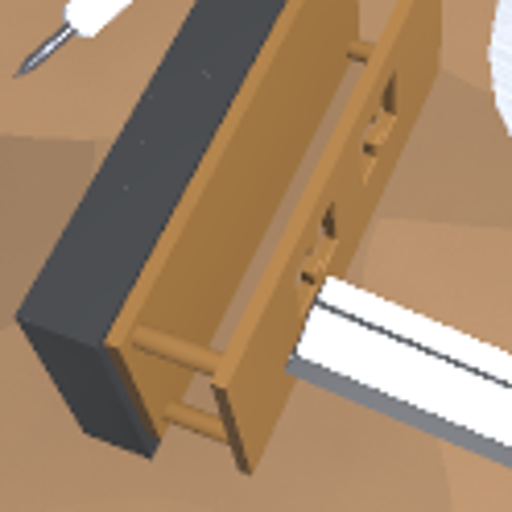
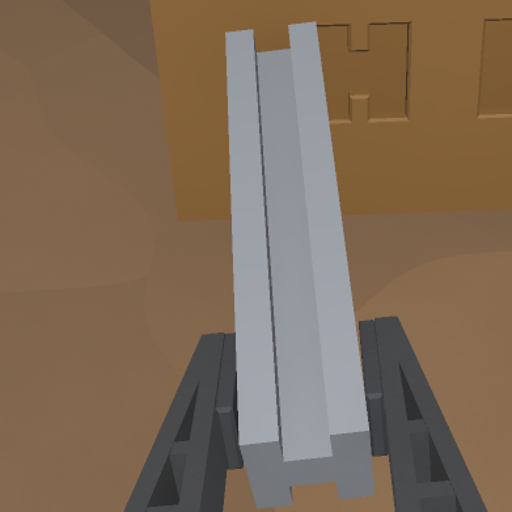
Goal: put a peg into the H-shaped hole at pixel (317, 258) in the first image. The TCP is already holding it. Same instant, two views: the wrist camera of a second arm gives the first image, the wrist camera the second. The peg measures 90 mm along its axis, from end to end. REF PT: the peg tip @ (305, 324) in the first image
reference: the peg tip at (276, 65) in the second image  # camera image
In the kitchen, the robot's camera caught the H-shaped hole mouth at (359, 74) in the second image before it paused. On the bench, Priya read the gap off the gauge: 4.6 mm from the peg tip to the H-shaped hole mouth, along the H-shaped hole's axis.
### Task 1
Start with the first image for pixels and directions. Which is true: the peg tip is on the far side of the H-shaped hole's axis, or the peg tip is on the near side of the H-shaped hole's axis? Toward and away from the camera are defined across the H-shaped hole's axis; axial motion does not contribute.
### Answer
near side
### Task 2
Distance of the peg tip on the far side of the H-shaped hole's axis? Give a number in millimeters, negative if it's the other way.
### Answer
-10
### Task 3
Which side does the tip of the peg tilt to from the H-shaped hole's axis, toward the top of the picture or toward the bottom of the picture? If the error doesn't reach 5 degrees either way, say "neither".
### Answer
neither
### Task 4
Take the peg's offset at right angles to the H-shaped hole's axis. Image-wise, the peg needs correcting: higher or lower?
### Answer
Higher
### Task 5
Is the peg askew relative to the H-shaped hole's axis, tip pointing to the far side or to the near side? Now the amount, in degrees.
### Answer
15 degrees to the near side
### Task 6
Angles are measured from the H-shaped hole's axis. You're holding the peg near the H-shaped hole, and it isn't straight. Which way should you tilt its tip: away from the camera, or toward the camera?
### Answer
away
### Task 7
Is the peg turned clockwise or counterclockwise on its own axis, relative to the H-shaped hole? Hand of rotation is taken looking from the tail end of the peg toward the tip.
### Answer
counterclockwise
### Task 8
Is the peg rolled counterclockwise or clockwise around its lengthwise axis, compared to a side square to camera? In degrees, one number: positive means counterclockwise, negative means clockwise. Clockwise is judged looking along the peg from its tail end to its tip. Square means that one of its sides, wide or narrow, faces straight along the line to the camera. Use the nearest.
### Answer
-16
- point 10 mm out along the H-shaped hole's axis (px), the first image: (362, 274)
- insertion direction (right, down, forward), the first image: [-0.93, -0.33, 0.17]
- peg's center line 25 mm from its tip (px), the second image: (283, 151)
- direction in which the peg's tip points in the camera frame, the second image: [-0.08, -0.78, 0.62]
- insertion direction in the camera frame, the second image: [-0.03, -0.59, 0.80]
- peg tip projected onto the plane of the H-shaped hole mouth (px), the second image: (276, 56)
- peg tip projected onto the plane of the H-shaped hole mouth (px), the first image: (284, 316)
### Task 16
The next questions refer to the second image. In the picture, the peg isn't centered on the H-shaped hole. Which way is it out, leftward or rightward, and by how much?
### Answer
Leftward, 16 mm
